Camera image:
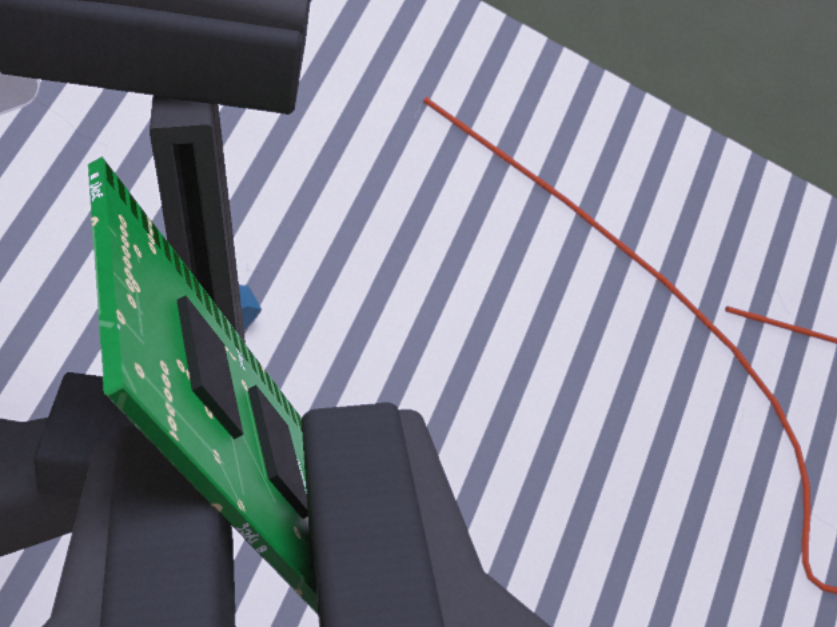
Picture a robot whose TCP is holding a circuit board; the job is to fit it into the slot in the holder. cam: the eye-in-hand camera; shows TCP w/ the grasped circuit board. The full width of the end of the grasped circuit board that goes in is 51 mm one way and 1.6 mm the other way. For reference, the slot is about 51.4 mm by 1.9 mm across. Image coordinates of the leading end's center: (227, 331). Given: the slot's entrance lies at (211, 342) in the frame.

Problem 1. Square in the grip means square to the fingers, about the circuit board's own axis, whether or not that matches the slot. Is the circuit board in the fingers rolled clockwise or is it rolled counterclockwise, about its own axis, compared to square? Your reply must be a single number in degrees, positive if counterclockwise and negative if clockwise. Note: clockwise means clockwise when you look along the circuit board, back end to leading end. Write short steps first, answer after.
Across its leading end, its midline runs from (221, 334) to (234, 328)
Square in the fingers, that would run from (220, 332) to (235, 330)
So it's rolled about 23° counterclockwise
Answer: 23
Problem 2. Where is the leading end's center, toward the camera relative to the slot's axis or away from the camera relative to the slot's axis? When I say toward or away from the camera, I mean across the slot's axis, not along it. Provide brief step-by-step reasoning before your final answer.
Leading end at (227, 331), slot at (211, 342)
Gap along the axis ≈ 2.9 mm
Pushed straight in, it lands at (227, 314)
Its miss has a component of 27.9 px toward the camera
Scale that way ≈ 6.79 px/mm
Offset = 27.9 / 6.79 = 4.1 mm
Answer: toward
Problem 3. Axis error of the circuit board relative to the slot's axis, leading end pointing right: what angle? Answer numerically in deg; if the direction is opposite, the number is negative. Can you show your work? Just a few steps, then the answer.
Leading end at (227, 331)
30 mm back along its center line: (275, 548)
If it were straight, that would be at (234, 552)
The difference has a component of 41.0 px right
At about 11.52 px/mm, that's 41.0 / 11.52 = 3.6 mm
Its back end leans asin(3.6 / 30) = 7° that way, so its leading end points left
Answer: -7
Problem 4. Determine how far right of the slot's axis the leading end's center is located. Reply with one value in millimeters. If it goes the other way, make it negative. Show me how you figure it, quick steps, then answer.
Leading end at (227, 331), slot at (211, 342)
Gap along the axis ≈ 2.9 mm
Pushed straight in, it lands at (227, 314)
Its miss has a component of 16.9 px right
Scale that way ≈ 8.93 px/mm
Offset = 16.9 / 8.93 = 1.9 mm
Answer: 1.9
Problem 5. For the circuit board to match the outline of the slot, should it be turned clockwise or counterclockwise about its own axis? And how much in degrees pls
clockwise, 23 deg
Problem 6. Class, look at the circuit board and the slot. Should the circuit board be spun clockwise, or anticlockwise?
clockwise
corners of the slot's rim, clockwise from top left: (173, 148), (193, 146), (239, 489), (224, 490)
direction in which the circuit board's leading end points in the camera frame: [-0.23, -0.63, 0.74]
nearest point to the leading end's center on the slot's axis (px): (211, 359)
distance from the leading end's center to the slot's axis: 4.5 mm
